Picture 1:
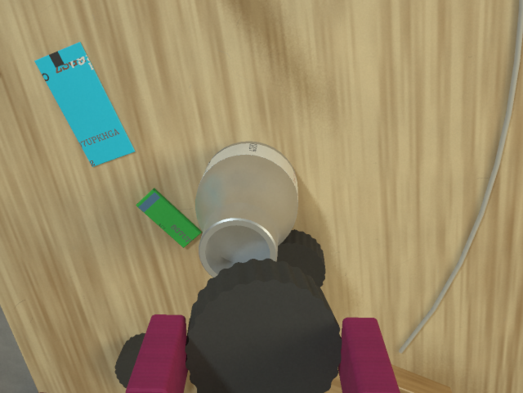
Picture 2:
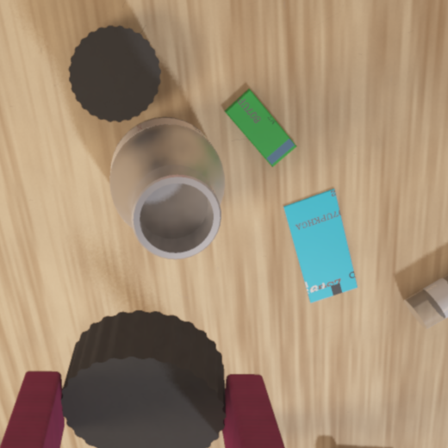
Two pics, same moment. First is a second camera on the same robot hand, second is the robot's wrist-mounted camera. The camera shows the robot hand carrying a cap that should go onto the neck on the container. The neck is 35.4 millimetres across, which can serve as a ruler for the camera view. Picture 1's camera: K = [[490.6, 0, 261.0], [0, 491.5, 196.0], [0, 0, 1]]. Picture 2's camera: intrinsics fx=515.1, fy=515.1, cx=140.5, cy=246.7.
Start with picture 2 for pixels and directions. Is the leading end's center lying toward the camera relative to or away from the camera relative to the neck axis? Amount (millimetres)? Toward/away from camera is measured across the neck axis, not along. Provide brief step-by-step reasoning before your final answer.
Picture 2: leading end at (147, 366), neck at (176, 219)
Picture 1: leading end at (260, 325), neck at (237, 254)
Let g be the gap along the axis, d the offset away from picture 2's camera, and s the offset to the right in picture 2
s ≈ -16.7 mm
In picture 2 it looks 37.7 mm out along the axis: 0.35 g + 0.93 d + 0.11 s = 37.7
In picture 1 it looks 19.6 mm out along the axis: 0.53 g - 0.8 d + 0.28 s = 19.6
Solving: g = 70.1 mm, d = 16.1 mm
Answer: away, 16.1 mm
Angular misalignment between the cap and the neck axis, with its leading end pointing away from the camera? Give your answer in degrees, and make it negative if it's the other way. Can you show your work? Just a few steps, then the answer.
Leading end at (147, 366)
10 mm back along its center line: (144, 395)
If it were straight, that would be at (149, 389)
The difference has a component of 5.8 px away from the camera
At about 3.08 px/mm, that's 5.8 / 3.08 = 1.9 mm
Its rear end leans asin(1.9 / 10) = 11° that way, so its leading end points toward the camera
Answer: -11
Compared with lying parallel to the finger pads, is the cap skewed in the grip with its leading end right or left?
right
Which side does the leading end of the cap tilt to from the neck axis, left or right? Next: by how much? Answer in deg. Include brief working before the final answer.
Leading end at (147, 366)
10 mm back along its center line: (144, 395)
If it were straight, that would be at (149, 389)
The difference has a component of 6.1 px left
At about 3.79 px/mm, that's 6.1 / 3.79 = 1.6 mm
Its rear end leans asin(1.6 / 10) = 9° that way, so its leading end points right
Answer: right, 9 deg
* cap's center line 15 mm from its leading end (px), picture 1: (264, 352)
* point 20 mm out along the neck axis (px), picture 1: (232, 280)
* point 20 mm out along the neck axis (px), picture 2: (181, 238)
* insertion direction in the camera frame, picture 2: [-0.03, -0.39, 0.92]
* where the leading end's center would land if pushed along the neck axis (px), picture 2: (140, 262)
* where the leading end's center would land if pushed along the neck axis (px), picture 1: (269, 218)
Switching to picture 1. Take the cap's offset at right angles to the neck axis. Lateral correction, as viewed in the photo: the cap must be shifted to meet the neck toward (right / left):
Left
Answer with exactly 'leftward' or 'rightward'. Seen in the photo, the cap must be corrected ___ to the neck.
leftward
